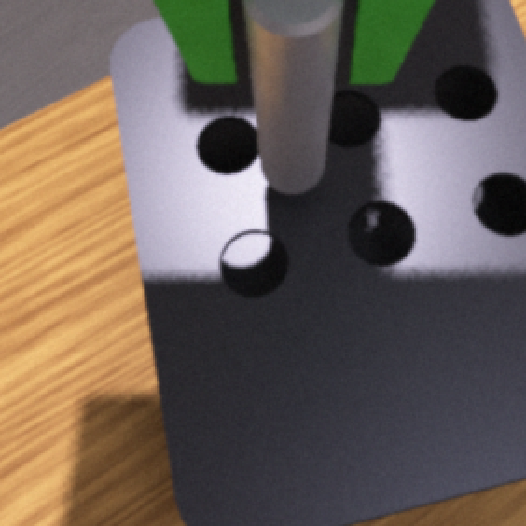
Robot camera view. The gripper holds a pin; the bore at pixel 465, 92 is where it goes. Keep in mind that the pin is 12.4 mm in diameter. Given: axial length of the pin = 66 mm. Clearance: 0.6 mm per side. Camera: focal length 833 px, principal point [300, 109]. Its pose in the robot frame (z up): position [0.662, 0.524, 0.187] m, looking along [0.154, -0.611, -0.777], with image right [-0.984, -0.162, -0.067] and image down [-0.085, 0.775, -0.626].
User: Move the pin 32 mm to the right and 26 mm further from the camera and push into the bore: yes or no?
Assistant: No. Swing the pin's rear end 2° to the left and 3° further from the camera, pivoting on its tip. Then make that move, and guide it straight in.
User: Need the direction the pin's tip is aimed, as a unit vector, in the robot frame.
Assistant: [0.12, -0.26, -0.96]
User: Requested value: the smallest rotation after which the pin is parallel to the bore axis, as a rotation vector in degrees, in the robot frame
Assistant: [3, 2, 0]
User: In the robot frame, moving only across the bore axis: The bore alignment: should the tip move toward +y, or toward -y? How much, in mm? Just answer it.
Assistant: -y, 25 mm
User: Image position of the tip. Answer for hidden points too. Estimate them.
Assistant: [292, 165]
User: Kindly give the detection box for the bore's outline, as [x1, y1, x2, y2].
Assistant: [434, 65, 497, 121]
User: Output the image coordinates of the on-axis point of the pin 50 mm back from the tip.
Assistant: [293, 48]
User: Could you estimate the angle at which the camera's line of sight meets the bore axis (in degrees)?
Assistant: 29°
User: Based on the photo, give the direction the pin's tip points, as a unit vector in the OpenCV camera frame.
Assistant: [-0.01, 0.39, 0.92]
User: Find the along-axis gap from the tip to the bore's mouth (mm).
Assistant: 8 mm
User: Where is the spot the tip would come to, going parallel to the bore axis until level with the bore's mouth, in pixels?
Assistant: [293, 180]
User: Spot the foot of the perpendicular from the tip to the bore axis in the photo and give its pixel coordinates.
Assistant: [472, 74]
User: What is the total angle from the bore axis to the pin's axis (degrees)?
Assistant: 4°
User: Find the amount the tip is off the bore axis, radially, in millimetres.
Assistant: 41 mm
